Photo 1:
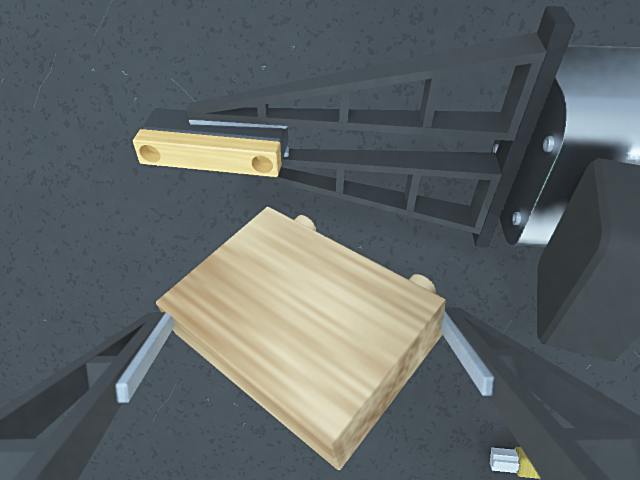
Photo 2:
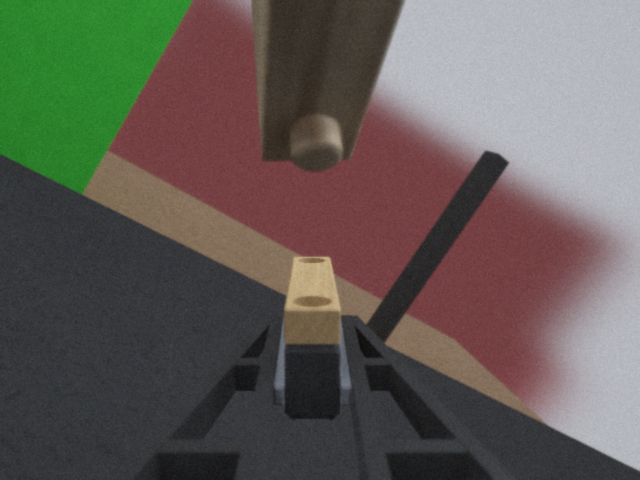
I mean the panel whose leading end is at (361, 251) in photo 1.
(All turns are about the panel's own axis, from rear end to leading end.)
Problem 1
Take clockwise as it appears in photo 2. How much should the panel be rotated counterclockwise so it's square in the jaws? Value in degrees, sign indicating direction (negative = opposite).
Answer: +12
